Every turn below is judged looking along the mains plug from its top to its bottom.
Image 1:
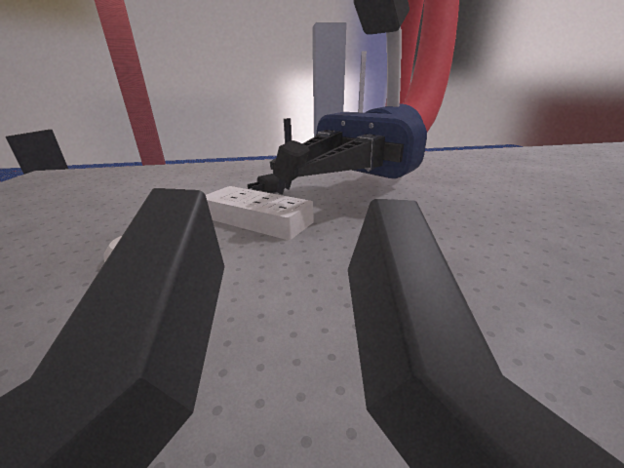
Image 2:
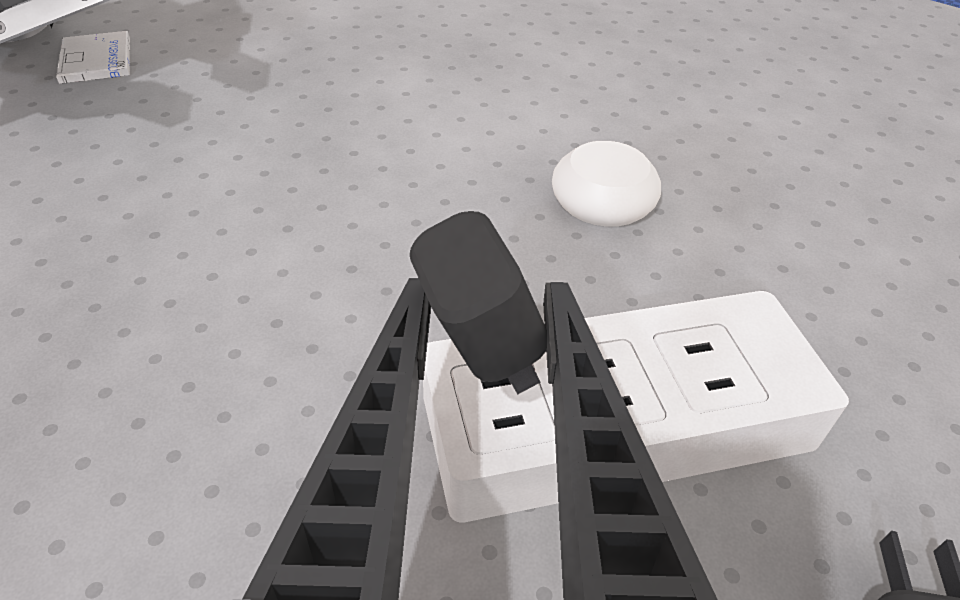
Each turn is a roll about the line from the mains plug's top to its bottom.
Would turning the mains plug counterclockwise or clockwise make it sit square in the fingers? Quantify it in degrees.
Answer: clockwise, 22.7°
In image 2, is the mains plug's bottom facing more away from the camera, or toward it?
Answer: away
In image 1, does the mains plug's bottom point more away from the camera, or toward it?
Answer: away
